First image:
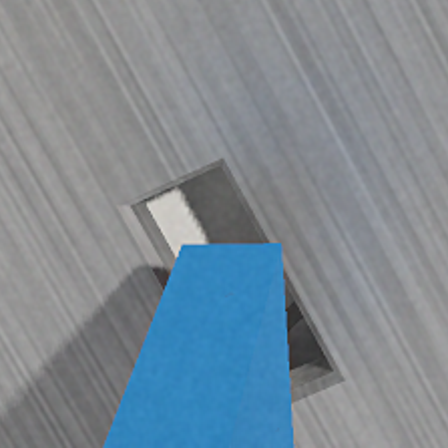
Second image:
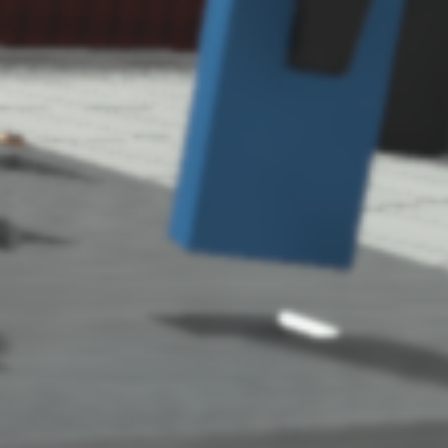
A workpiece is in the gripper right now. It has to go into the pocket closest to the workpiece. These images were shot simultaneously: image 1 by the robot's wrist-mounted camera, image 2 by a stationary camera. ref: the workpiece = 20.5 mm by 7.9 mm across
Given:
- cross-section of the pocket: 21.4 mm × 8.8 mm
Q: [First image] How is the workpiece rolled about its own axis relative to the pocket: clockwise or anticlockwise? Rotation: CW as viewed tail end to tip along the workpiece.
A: clockwise
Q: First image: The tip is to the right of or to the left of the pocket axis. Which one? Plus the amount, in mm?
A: 1.9 mm right
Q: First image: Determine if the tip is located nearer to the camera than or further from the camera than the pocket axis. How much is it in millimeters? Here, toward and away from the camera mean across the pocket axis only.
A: 0.7 mm further
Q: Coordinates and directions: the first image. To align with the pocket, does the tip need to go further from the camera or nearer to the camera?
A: nearer
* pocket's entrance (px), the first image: (231, 294)
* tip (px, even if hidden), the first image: (240, 357)
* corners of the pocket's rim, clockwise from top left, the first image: (128, 210), (219, 169), (333, 376), (244, 414)
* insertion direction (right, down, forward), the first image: [0.05, -0.22, 0.98]
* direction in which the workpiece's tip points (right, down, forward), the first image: [0.08, -0.23, 0.97]
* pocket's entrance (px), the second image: (243, 324)
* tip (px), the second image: (259, 255)
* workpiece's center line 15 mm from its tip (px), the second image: (282, 129)
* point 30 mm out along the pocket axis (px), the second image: (284, 69)
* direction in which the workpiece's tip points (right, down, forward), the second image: [-0.17, 0.97, 0.16]
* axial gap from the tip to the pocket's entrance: 8.0 mm
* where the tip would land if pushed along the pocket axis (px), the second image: (248, 322)
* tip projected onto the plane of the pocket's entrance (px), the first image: (252, 306)
